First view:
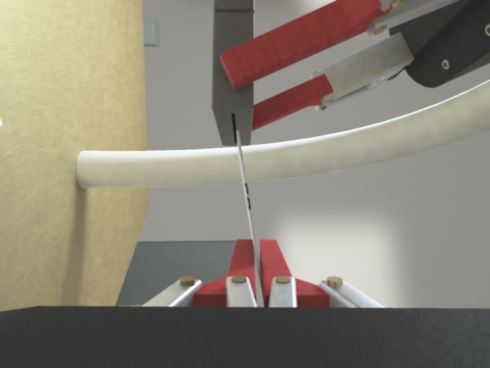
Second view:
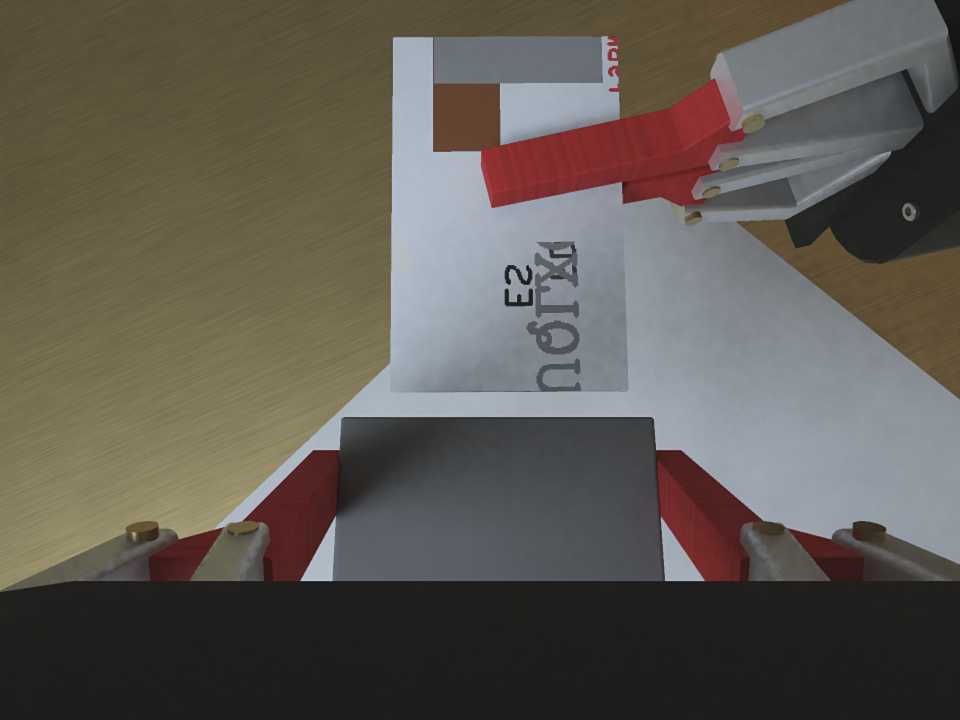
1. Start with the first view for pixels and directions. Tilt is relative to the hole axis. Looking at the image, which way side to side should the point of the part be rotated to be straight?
Right

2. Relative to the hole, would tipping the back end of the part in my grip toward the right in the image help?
No

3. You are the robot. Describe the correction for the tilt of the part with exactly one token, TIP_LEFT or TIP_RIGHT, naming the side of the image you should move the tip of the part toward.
TIP_RIGHT

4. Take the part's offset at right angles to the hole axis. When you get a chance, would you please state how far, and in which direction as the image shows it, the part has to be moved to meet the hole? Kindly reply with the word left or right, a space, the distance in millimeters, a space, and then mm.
left 1.8 mm

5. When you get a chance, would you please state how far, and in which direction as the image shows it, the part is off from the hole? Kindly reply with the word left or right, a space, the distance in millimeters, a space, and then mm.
right 1.8 mm

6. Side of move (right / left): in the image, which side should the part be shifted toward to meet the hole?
Left

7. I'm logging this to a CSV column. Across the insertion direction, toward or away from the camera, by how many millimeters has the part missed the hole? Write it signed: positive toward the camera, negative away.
2.9

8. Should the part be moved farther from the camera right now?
Yes
